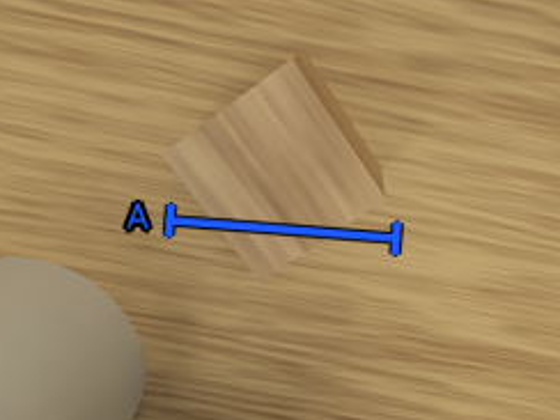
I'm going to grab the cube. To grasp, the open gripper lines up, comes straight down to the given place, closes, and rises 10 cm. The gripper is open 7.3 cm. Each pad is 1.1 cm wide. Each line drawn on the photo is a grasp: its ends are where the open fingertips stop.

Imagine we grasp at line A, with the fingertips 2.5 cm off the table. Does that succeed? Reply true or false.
false
